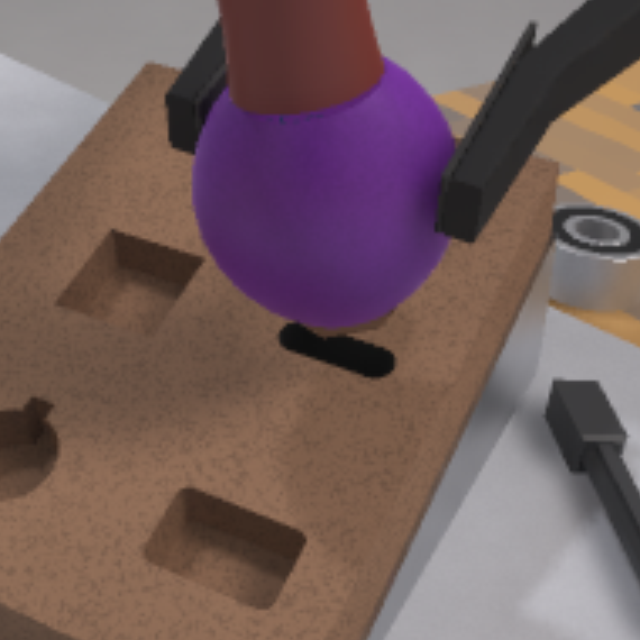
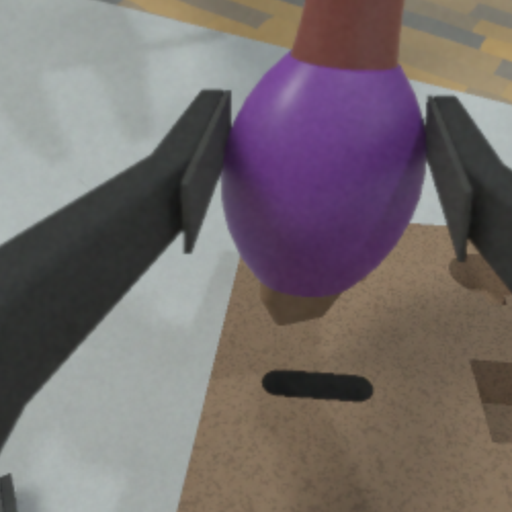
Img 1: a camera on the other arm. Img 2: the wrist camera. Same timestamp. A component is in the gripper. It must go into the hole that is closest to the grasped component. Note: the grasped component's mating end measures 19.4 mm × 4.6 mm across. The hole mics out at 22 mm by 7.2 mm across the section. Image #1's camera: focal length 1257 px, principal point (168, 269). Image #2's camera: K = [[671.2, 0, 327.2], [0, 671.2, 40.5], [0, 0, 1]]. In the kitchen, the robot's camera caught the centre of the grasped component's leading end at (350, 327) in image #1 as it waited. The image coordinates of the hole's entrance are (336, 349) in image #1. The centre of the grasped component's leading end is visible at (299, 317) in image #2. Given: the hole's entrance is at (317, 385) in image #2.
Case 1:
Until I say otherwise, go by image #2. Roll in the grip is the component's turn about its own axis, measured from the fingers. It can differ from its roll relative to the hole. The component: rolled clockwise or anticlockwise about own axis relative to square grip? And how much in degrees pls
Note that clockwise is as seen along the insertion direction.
Anticlockwise, 31.2 deg
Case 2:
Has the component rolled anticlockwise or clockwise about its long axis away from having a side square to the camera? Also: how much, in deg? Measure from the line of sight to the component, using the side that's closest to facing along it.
Anticlockwise, 34.5 deg
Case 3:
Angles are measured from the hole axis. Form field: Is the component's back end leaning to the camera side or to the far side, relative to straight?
The back end leans 2.0° to the far side.
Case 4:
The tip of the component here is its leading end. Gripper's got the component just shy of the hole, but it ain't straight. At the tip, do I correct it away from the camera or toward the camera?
Away
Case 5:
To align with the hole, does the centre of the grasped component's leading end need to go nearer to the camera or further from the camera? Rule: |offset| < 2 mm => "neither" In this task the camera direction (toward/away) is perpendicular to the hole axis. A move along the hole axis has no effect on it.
Nearer
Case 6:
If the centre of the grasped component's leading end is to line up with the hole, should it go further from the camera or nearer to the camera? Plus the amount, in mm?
Nearer, 3.6 mm
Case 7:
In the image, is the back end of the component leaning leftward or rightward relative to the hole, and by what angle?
Rightward, 5.0°
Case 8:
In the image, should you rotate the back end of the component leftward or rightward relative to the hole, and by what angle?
Leftward, 5.0°
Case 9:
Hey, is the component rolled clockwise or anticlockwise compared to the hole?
Anticlockwise
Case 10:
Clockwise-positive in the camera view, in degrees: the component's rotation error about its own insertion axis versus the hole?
-31.0°
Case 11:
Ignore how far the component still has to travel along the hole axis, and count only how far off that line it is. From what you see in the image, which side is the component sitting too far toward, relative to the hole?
The left
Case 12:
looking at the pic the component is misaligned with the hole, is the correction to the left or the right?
to the right
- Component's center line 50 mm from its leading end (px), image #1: (308, 96)
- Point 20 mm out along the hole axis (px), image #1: (332, 273)
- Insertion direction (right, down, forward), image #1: [0.13, 0.68, 0.73]
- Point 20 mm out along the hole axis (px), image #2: (325, 295)
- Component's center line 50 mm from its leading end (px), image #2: (342, 74)
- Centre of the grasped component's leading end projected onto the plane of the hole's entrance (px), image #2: (294, 370)
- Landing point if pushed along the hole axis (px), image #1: (352, 372)
